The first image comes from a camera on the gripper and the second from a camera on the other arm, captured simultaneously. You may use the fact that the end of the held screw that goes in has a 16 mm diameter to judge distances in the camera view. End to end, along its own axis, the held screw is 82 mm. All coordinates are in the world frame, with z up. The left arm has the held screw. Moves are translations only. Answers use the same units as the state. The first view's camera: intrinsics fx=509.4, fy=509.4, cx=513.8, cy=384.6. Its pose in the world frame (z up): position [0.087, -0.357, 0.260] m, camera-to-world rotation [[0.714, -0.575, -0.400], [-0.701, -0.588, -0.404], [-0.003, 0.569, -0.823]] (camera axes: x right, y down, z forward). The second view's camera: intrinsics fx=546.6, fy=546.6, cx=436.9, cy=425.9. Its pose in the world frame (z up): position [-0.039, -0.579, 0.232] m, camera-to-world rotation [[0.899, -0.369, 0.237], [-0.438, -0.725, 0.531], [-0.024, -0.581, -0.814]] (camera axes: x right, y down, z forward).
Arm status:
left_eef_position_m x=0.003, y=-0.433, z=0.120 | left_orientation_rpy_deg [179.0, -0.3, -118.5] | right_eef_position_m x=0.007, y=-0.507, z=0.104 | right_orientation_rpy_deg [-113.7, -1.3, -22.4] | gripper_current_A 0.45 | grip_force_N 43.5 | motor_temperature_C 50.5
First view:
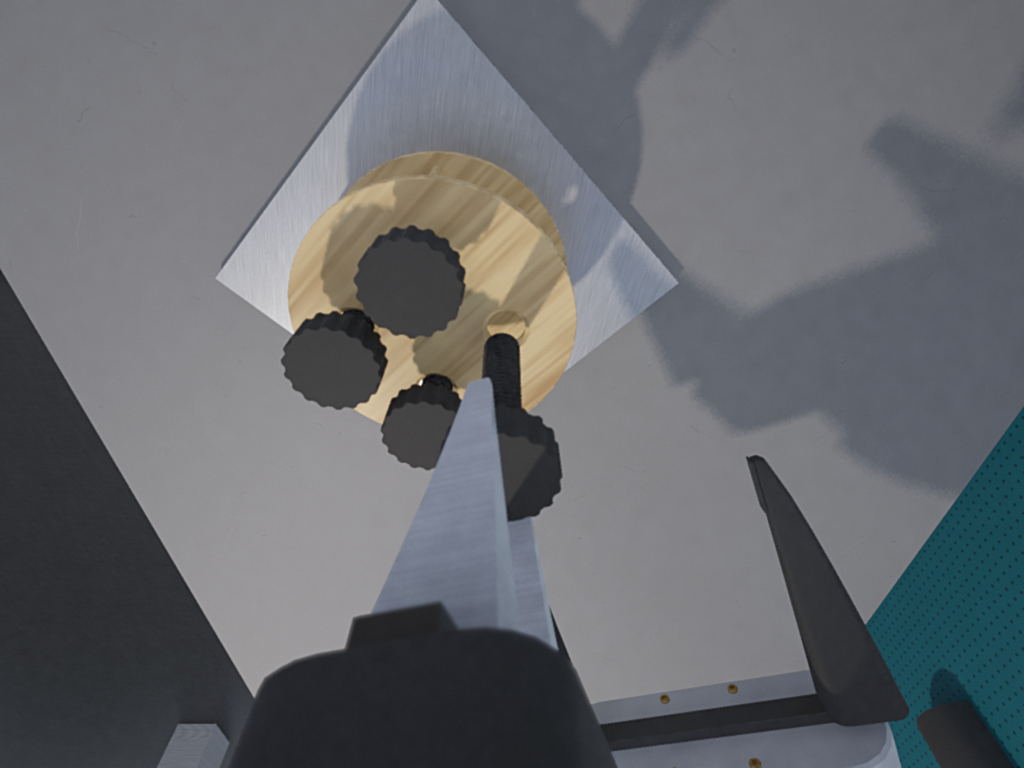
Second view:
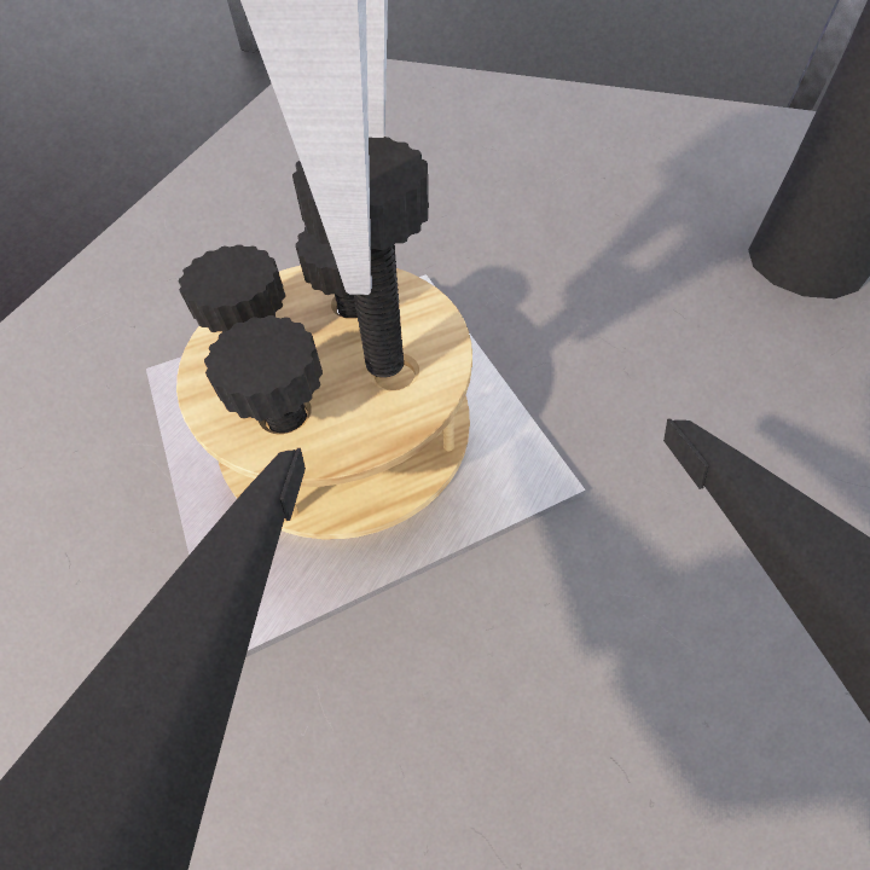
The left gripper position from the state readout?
x=0.003, y=-0.433, z=0.120
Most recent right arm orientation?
[-113.7, -1.3, -22.4]
